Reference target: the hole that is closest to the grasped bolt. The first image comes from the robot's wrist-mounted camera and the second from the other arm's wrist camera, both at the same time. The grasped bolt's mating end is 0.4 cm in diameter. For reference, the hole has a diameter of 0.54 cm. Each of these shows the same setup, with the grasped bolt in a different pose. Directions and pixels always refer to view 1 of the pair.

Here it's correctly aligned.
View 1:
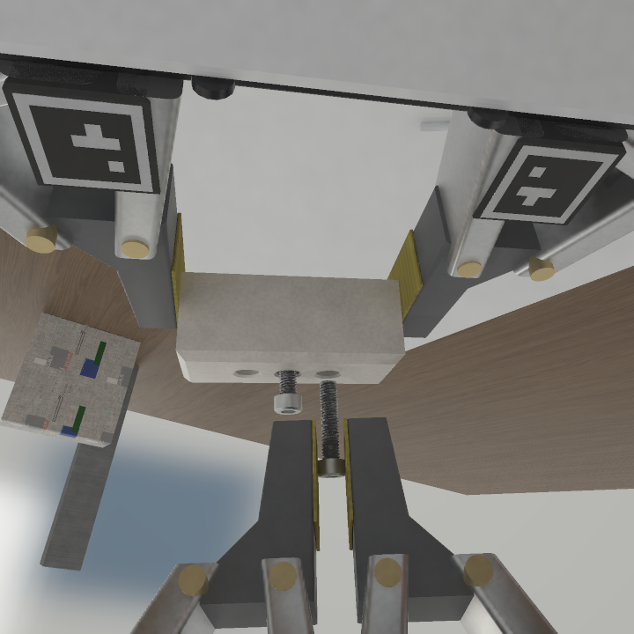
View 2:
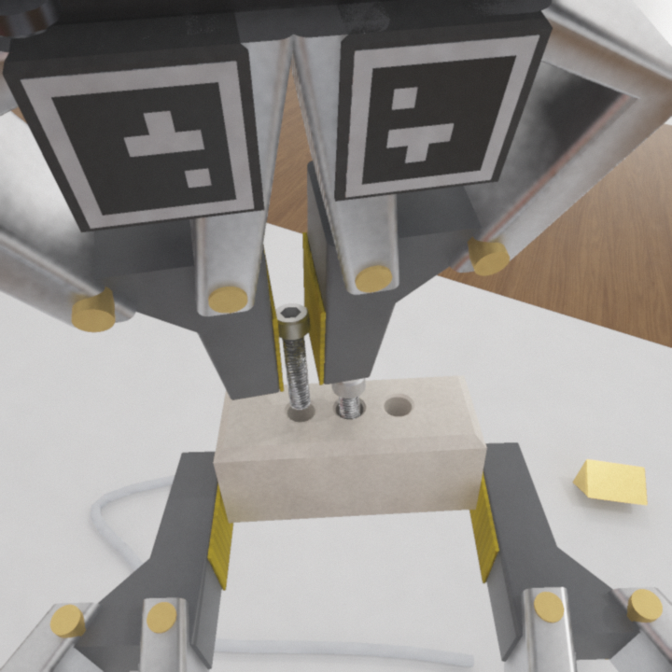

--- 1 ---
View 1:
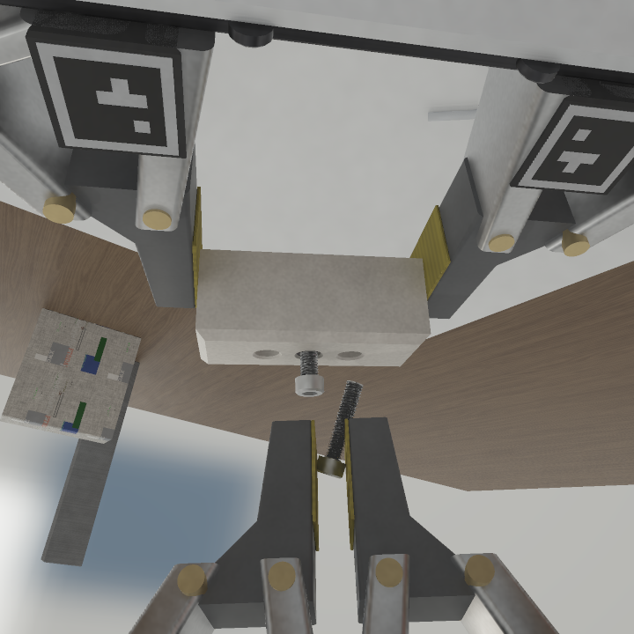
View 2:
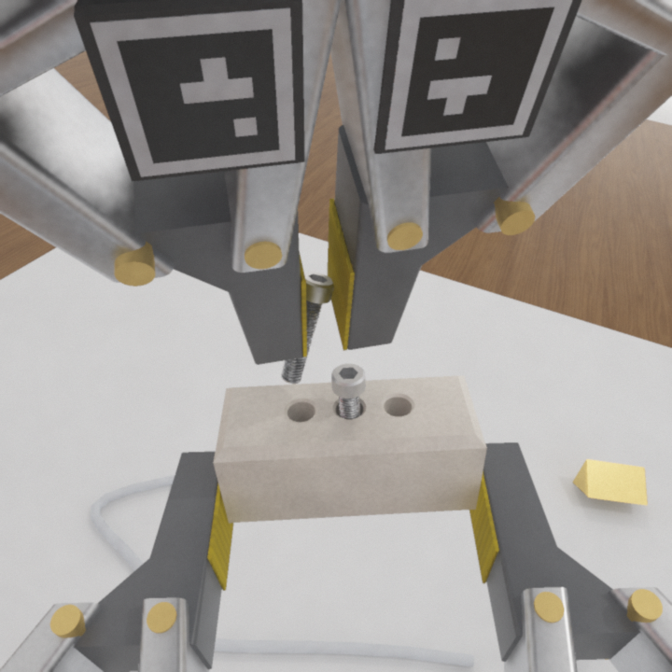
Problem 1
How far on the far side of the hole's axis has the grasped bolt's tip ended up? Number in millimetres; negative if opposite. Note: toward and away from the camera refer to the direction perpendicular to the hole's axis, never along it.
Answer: 3.4

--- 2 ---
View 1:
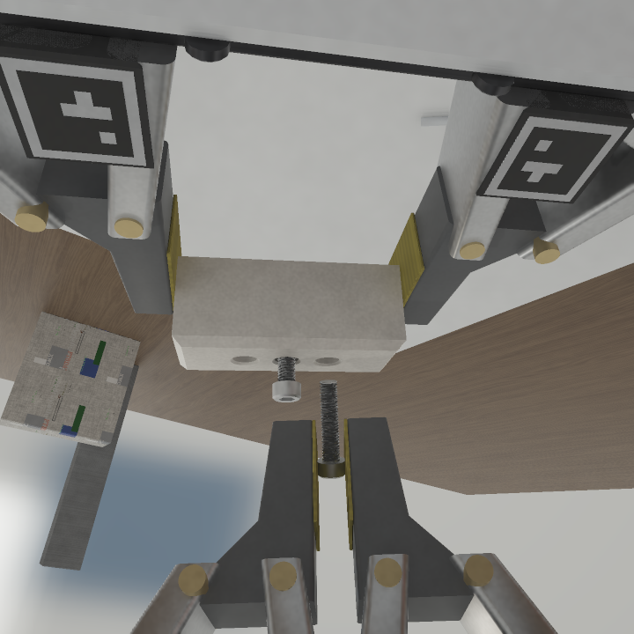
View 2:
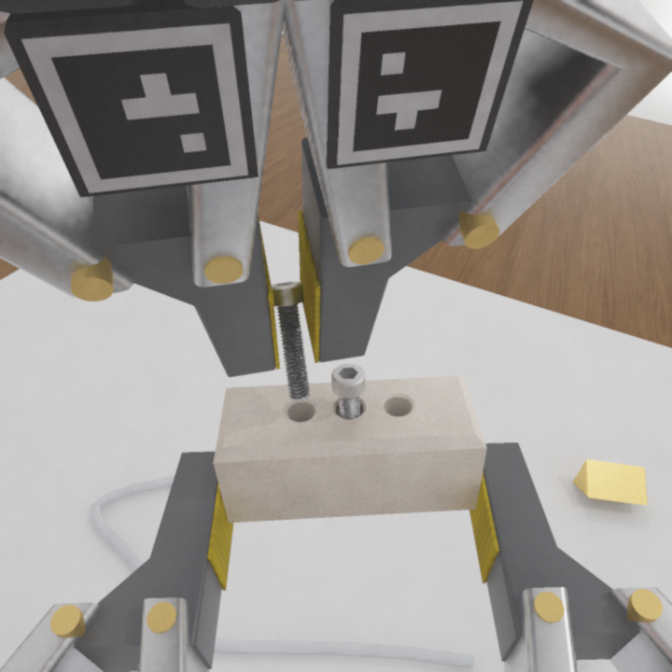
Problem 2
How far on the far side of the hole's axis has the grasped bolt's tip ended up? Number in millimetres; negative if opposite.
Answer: -1.6
